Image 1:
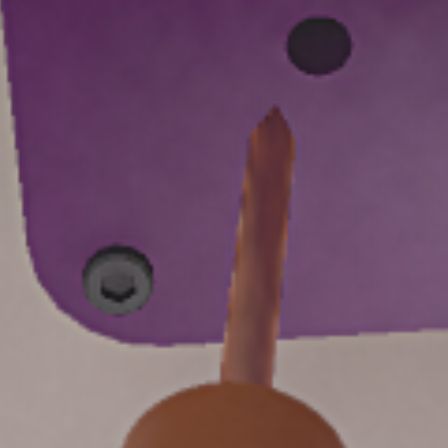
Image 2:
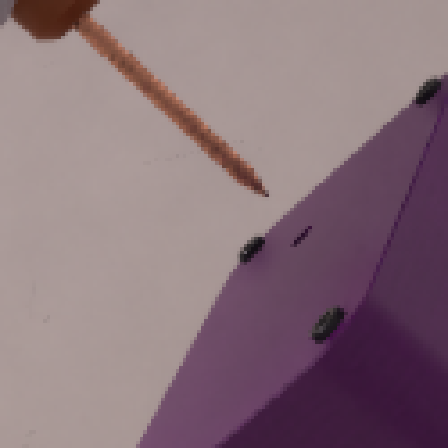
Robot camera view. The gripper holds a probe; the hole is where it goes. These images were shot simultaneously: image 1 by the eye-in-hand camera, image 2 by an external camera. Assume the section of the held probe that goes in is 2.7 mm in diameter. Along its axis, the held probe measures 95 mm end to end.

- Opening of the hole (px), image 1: [319, 46]
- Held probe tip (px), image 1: [275, 109]
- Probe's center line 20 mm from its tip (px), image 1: [255, 292]
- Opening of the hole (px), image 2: [301, 236]
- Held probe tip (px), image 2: [268, 196]
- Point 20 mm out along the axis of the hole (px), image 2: [192, 137]
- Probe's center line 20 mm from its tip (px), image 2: [160, 95]
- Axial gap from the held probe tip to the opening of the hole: 7 mm
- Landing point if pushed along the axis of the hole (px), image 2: [303, 229]
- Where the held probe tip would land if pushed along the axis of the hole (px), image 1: [273, 58]
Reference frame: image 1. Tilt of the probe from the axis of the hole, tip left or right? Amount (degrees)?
4.5 deg right
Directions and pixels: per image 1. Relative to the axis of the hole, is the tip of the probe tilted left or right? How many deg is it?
4.5 deg right
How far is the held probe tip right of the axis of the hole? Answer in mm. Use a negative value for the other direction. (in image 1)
-3
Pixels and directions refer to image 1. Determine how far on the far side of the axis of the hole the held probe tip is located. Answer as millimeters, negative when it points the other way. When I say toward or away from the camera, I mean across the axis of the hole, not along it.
1
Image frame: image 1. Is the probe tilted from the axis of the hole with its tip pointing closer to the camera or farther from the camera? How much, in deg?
1.7 deg closer
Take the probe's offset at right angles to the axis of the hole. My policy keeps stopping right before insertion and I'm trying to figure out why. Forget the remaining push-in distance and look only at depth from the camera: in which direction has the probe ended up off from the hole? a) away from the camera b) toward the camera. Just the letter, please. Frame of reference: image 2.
a
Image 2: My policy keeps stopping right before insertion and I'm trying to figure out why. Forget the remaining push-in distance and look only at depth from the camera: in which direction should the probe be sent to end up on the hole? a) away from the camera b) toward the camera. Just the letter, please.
b
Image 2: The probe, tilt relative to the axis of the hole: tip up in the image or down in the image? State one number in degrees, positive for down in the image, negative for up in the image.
0.9
